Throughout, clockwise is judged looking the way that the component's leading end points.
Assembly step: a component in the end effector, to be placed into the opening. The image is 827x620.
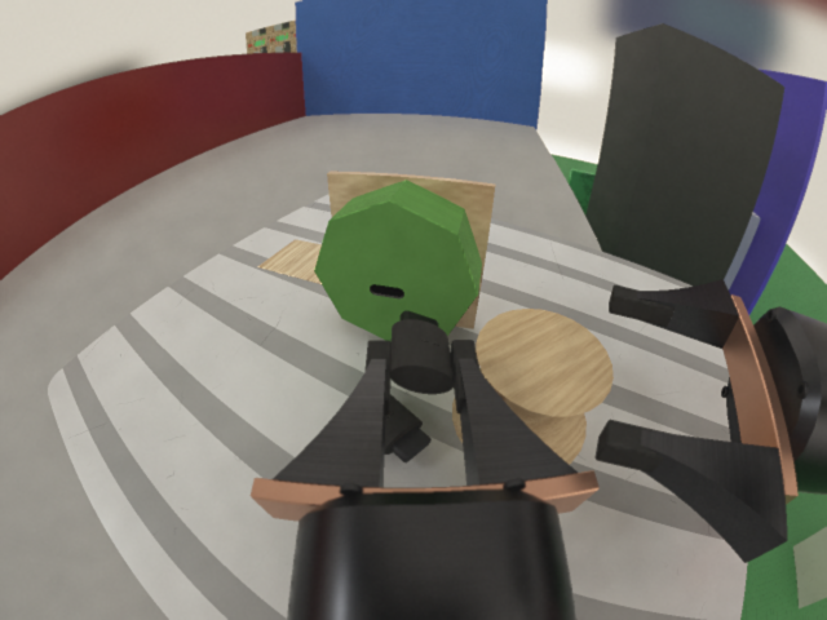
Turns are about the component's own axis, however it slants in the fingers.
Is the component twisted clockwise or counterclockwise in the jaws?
Clockwise

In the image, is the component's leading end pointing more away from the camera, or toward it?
Away

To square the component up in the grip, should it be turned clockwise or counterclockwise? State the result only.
Counterclockwise
